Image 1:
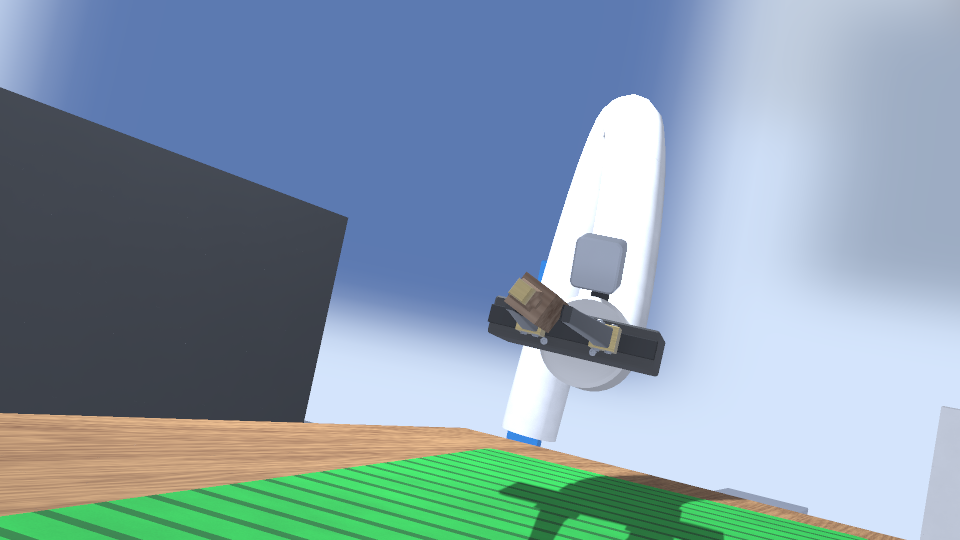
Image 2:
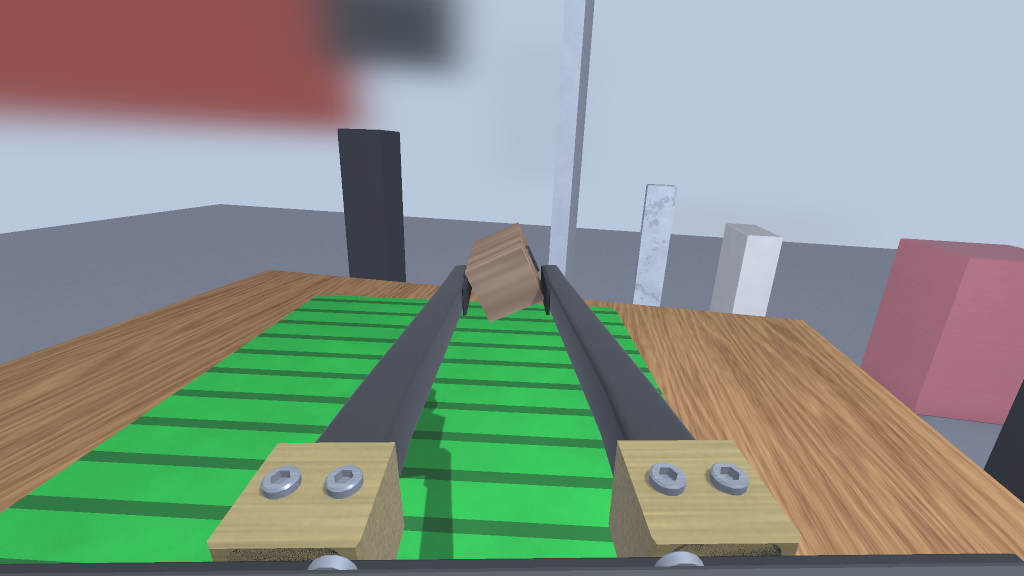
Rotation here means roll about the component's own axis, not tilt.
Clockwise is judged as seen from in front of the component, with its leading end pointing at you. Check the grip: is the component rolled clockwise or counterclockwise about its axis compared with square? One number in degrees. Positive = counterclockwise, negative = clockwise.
-24

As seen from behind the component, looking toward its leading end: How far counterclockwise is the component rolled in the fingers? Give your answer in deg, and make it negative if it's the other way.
24

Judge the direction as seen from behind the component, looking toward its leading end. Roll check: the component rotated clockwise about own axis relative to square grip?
No

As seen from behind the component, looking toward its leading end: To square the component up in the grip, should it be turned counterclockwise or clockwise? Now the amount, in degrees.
24° clockwise
